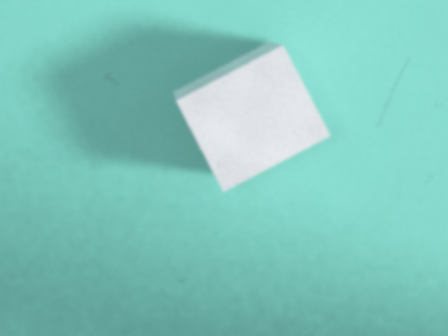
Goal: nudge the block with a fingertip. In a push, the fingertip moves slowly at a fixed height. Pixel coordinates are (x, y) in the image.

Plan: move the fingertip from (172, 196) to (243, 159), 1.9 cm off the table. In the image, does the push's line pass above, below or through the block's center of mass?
Below it

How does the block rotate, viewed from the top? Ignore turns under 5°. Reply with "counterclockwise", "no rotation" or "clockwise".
counterclockwise
